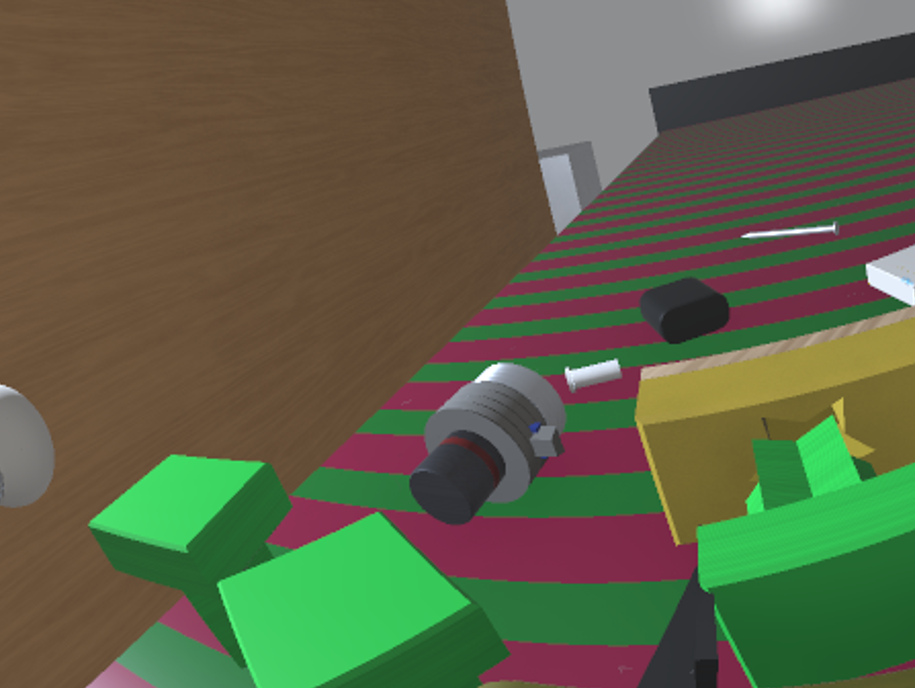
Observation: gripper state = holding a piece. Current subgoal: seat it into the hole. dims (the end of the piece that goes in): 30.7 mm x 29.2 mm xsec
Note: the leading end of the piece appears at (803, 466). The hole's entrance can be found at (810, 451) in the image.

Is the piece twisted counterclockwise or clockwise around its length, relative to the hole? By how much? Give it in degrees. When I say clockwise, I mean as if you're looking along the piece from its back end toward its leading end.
Counterclockwise, 5°
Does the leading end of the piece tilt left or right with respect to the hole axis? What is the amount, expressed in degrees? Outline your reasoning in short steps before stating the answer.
Leading end at (803, 466)
50 mm back along its center line: (850, 620)
If it were straight, that would be at (850, 621)
The difference has a component of 0.4 px right
At about 5.96 px/mm, that's 0.4 / 5.96 = 0.1 mm
Its back end leans asin(0.1 / 50) = 0° that way
Final answer: 0°
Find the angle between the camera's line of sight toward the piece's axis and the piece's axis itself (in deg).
38°
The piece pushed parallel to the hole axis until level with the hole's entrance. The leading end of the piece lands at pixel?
(800, 454)
